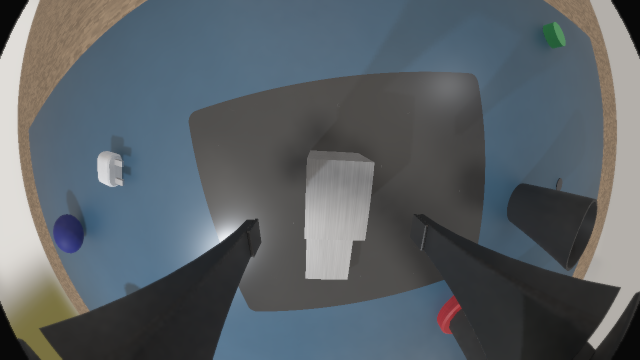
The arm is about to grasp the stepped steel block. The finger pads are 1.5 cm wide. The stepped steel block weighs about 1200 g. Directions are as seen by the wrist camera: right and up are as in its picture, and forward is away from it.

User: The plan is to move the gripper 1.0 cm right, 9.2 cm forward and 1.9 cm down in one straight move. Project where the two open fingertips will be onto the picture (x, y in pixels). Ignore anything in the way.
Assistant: [295, 228] and [382, 225]

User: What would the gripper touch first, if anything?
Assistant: The table

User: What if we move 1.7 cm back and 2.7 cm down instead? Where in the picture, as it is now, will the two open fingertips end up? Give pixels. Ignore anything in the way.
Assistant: [255, 285] and [418, 278]

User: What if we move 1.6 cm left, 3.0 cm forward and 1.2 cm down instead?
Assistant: [251, 235] and [373, 234]

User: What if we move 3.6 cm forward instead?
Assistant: [273, 219] and [392, 216]

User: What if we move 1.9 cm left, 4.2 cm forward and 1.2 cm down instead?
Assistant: [252, 232] and [366, 230]

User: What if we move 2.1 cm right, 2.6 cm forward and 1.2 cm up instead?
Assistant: [299, 204] and [422, 200]

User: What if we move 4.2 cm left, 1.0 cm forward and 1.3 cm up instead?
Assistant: [204, 203] and [340, 203]

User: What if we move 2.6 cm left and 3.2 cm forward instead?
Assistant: [238, 219] and [359, 218]

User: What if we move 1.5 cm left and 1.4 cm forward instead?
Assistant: [244, 224] and [382, 222]
